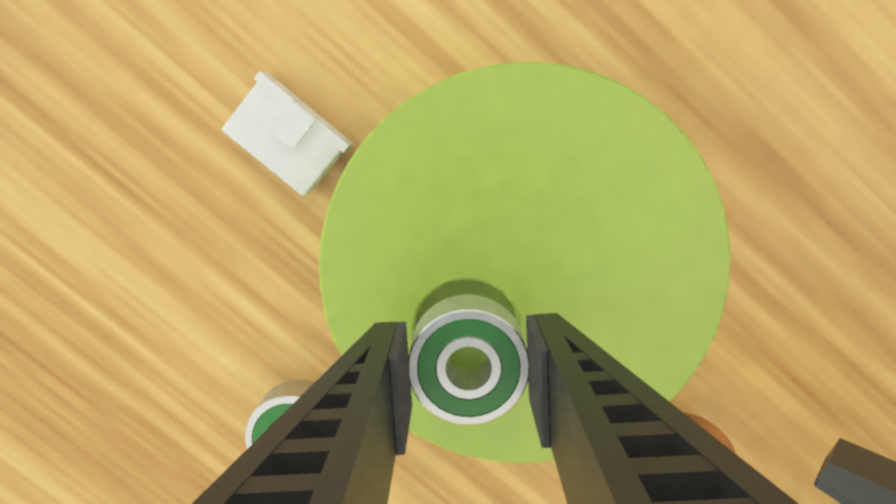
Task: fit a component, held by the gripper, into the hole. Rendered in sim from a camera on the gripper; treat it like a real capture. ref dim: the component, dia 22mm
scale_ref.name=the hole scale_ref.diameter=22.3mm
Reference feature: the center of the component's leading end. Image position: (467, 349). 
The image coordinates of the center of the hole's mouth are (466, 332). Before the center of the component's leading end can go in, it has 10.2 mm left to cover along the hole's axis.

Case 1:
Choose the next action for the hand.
It's lined up and straight, so guide it straight in.
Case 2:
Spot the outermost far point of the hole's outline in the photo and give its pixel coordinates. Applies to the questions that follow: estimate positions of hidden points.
(469, 382)
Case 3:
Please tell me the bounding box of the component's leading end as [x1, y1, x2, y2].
[411, 294, 523, 402]
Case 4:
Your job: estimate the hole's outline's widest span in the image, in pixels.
107
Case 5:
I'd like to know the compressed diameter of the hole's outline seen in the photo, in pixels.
101
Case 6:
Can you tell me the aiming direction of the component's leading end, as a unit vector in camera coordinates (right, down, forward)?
[0.01, -0.20, 0.98]
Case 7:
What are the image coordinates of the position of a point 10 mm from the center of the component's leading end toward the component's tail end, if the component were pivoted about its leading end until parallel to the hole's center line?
(468, 367)
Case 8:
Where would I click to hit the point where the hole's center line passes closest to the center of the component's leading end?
(467, 348)
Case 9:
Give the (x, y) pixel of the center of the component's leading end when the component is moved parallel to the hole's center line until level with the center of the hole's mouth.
(466, 332)
